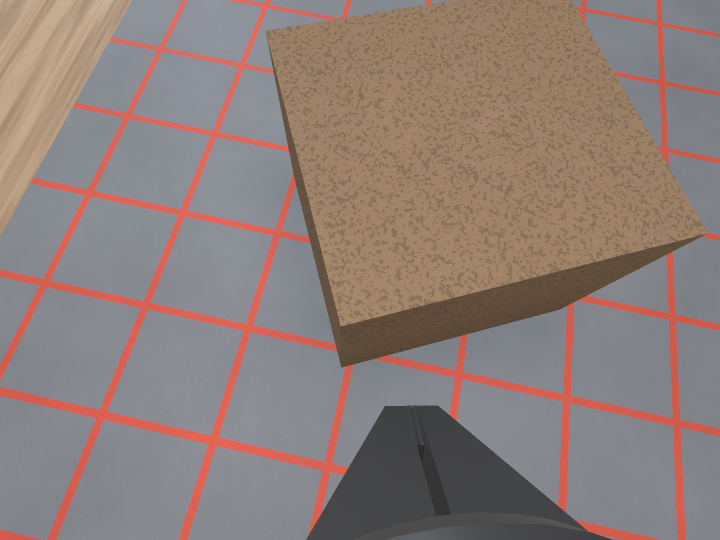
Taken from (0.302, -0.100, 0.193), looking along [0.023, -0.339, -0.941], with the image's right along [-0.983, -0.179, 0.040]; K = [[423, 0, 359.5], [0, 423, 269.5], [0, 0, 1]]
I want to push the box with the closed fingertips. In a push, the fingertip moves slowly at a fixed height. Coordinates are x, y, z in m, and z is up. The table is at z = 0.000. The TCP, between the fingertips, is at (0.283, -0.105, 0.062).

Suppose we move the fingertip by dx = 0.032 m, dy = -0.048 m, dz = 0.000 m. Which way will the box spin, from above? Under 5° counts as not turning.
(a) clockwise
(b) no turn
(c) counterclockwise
a

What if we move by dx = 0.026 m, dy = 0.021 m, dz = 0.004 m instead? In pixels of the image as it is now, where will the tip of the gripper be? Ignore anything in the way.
(307, 477)

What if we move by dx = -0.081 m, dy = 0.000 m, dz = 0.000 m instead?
(684, 468)

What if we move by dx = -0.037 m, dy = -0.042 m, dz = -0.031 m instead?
(505, 324)

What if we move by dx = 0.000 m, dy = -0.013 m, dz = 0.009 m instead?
(421, 368)

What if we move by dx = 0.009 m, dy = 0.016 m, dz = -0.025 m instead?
(365, 460)

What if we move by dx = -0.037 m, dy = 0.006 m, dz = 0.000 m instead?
(535, 462)

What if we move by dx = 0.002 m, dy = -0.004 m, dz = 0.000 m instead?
(406, 399)

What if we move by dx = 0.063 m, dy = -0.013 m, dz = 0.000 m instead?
(214, 331)
